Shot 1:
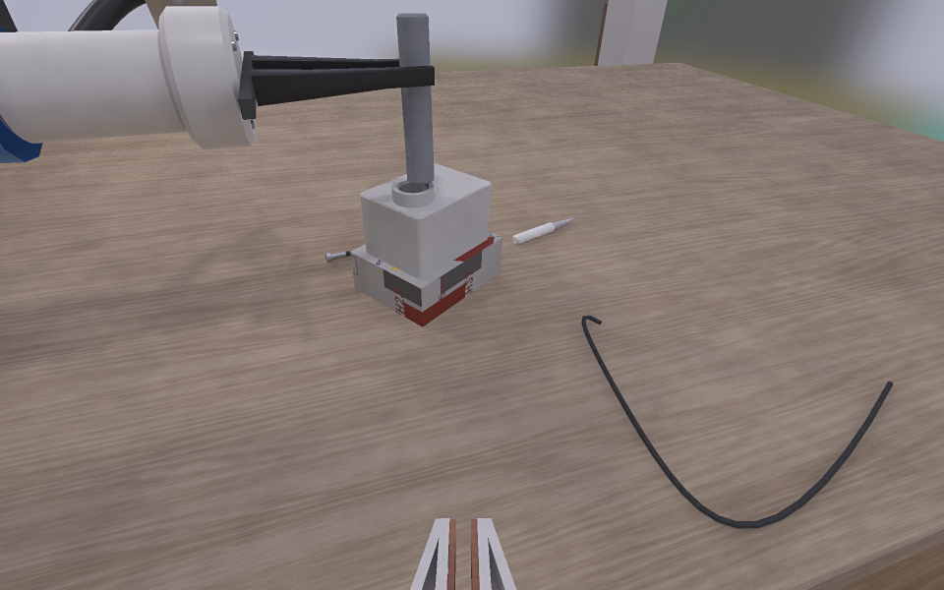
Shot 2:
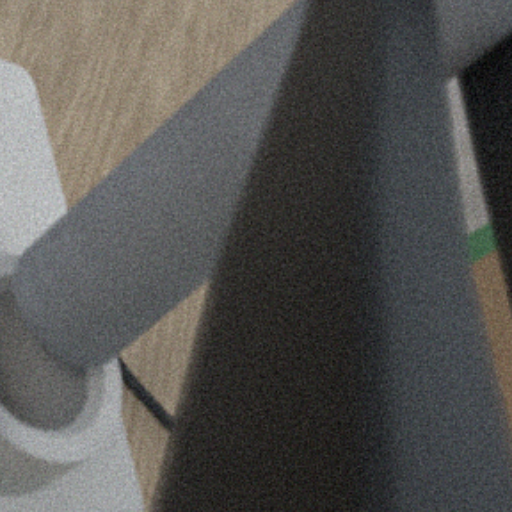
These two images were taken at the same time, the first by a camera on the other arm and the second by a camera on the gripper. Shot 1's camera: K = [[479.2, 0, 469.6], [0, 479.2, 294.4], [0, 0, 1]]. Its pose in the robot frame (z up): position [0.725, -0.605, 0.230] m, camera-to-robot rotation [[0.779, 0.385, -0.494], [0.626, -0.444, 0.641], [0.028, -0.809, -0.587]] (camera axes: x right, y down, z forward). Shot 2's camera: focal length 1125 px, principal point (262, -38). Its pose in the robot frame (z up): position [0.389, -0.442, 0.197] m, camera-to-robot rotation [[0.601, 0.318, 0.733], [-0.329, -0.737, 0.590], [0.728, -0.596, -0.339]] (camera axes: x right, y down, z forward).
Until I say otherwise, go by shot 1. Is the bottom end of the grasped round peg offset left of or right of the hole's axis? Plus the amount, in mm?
Right, 5.7 mm
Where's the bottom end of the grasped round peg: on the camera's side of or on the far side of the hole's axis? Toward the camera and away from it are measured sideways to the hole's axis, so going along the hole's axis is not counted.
Far side
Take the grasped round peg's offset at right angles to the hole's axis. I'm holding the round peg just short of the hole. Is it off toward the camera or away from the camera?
It's off away from the camera.
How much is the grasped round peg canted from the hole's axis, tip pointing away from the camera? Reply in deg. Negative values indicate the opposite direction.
-4
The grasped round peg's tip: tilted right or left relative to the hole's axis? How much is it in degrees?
Right, 1°
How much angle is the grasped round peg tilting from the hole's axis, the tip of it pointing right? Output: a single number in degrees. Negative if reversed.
1
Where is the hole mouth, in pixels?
(412, 186)
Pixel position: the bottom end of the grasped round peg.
(420, 181)
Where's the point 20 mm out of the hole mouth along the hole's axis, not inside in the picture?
(411, 158)
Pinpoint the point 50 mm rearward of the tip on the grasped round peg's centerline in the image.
(417, 105)
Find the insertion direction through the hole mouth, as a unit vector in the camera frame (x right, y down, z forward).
[-0.03, 0.81, 0.59]
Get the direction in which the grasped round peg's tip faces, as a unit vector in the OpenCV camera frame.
[0.00, 0.85, 0.53]
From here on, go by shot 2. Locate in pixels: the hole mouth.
(41, 352)
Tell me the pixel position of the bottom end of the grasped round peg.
(63, 308)
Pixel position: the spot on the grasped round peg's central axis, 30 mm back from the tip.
(207, 183)
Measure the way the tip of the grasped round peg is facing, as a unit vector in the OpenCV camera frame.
[-0.68, 0.64, 0.36]
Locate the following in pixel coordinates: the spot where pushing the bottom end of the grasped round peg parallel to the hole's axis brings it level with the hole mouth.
(49, 319)
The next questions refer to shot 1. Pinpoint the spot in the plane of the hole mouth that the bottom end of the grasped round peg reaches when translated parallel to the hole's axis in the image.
(421, 185)
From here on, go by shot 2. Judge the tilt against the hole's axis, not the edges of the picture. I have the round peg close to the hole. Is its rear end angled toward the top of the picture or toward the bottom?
Top
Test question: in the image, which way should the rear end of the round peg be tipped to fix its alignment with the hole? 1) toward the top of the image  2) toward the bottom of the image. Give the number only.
2
